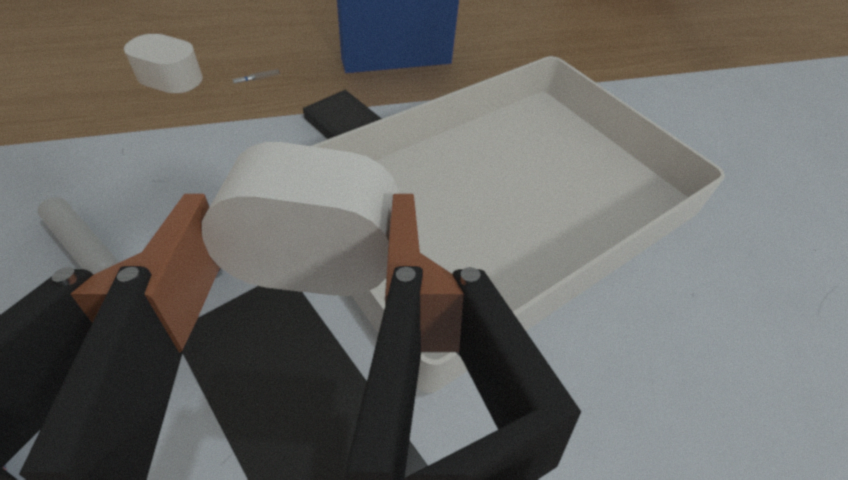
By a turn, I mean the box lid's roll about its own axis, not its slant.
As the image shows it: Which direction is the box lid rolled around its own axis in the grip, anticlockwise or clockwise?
clockwise
